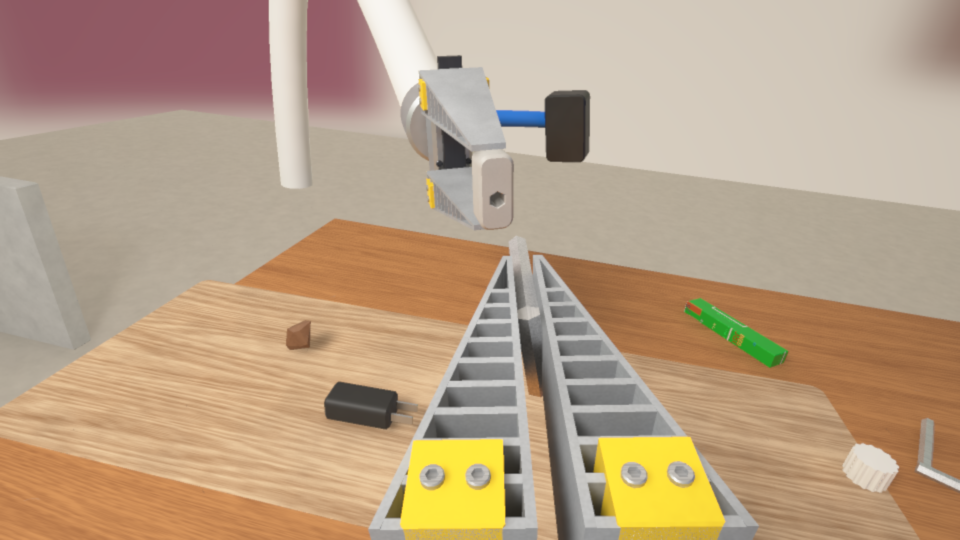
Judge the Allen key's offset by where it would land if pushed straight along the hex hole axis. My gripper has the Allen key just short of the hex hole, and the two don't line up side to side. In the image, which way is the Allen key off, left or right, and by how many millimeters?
Left, 3.2 mm
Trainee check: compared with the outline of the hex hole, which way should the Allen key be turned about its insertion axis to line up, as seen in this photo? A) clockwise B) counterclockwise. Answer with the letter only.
A
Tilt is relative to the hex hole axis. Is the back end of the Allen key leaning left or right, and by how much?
Left, 14°
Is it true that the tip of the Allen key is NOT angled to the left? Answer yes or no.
yes
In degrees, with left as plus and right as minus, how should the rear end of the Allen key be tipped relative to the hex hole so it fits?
-14°
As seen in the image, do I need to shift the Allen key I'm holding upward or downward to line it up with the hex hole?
upward
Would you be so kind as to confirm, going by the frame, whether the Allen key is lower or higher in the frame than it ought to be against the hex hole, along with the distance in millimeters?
Lower, 3.0 mm
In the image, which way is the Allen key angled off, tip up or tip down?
Tip down
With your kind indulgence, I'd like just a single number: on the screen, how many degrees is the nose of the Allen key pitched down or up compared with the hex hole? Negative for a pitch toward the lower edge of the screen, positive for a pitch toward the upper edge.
-5°
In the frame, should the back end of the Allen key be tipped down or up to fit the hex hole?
down
